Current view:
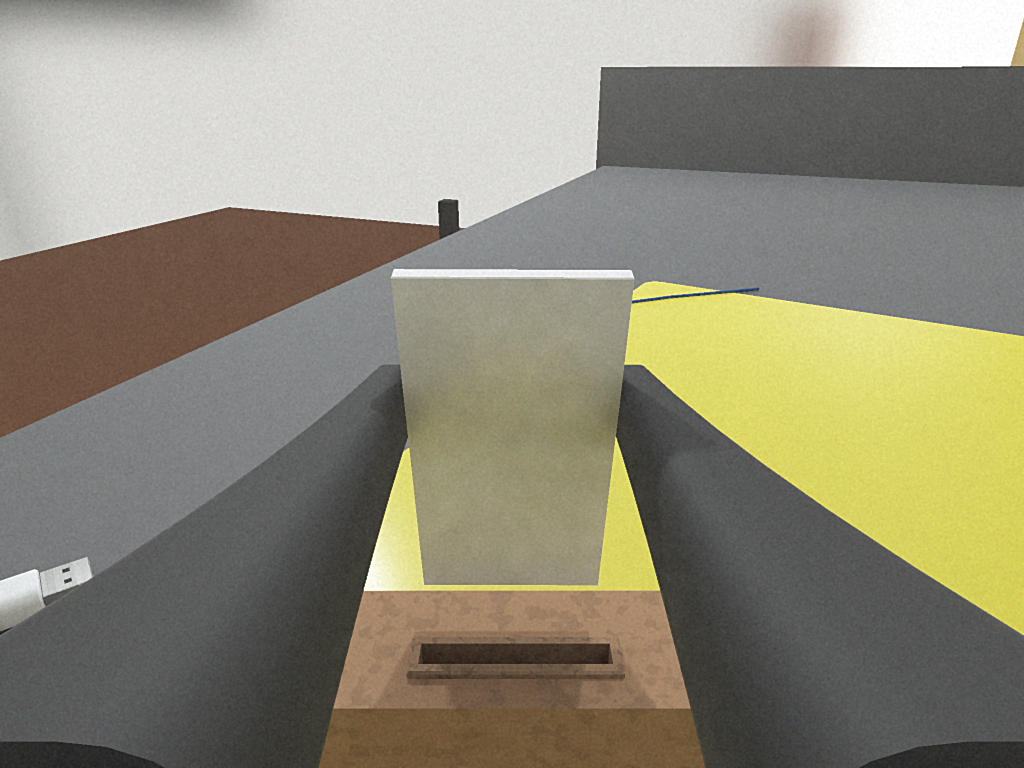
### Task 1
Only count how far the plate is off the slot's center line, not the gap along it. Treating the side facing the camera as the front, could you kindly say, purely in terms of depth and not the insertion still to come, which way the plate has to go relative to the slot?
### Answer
Toward the front

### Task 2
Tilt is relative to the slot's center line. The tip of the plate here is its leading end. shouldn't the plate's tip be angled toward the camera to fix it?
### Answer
yes

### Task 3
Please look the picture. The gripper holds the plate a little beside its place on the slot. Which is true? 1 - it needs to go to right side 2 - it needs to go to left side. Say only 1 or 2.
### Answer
1

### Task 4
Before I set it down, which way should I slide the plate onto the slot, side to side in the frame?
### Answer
Right

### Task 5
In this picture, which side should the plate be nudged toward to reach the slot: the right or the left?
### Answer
It should be nudged toward the right.
